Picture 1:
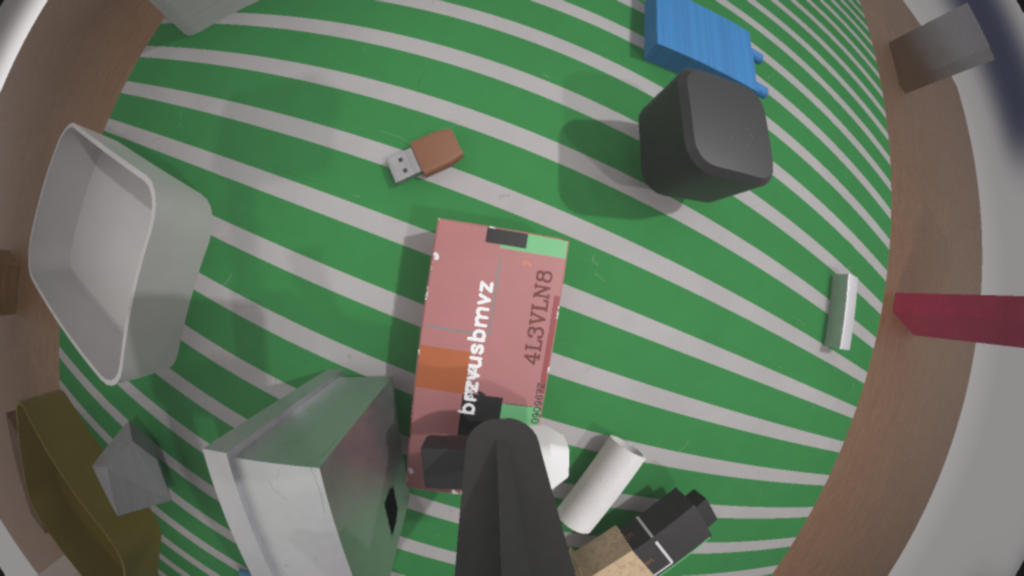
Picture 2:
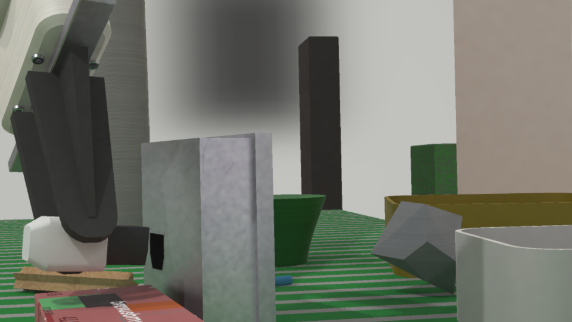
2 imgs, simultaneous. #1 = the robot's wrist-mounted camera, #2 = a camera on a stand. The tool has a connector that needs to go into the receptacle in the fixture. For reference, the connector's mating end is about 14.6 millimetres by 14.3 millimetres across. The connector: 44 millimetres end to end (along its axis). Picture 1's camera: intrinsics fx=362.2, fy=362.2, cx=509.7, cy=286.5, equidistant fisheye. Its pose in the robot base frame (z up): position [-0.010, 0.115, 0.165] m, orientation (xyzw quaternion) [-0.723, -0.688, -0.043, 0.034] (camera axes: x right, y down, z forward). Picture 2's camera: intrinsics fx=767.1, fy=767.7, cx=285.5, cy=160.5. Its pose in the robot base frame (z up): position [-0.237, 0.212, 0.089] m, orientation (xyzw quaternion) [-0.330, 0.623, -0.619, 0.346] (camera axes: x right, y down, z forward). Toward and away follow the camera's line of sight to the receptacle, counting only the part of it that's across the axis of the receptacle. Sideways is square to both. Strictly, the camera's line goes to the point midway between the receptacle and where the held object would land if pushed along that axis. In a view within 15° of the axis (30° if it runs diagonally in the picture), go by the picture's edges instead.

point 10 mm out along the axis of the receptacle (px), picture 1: [418, 508]
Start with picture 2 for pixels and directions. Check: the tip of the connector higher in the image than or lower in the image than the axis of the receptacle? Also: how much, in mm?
3.1 mm higher
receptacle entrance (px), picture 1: [391, 508]
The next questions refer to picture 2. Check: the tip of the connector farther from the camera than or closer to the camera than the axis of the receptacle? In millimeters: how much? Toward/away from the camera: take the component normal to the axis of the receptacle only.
25.1 mm closer
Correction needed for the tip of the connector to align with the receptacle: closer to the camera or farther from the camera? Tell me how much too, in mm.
25.1 mm farther
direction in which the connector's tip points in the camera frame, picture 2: [0.85, 0.08, 0.52]
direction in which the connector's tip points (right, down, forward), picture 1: [-1.00, 0.02, -0.02]
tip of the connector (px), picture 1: [427, 457]
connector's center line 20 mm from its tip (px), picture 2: [91, 244]
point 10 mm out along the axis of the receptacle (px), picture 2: [134, 253]
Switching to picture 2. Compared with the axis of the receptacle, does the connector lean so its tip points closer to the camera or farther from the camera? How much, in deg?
1° closer
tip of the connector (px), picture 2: [141, 245]
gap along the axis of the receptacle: 16.8 mm
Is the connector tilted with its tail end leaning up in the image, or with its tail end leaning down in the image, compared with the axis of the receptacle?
up
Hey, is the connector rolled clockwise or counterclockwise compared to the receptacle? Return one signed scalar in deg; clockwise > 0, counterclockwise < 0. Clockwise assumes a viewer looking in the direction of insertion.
0
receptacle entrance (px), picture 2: [157, 251]
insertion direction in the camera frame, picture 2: [0.84, -0.01, 0.54]
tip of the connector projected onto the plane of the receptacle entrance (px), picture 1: [376, 457]
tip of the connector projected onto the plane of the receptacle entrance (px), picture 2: [181, 242]
